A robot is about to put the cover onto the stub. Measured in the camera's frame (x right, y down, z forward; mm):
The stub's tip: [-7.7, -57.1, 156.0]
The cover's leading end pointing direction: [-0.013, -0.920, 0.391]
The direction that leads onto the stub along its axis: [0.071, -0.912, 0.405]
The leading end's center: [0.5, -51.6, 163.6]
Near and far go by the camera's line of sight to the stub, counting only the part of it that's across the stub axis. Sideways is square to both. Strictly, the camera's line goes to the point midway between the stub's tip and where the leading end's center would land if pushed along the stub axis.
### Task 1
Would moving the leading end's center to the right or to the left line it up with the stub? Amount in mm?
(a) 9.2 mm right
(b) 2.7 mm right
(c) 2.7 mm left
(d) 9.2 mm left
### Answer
d

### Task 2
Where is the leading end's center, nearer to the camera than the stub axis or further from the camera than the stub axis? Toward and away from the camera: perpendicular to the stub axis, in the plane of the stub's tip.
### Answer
Further

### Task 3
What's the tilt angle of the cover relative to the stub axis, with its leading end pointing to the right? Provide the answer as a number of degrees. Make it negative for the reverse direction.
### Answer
-5

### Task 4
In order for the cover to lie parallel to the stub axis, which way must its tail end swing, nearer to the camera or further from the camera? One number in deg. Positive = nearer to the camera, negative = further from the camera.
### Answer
0
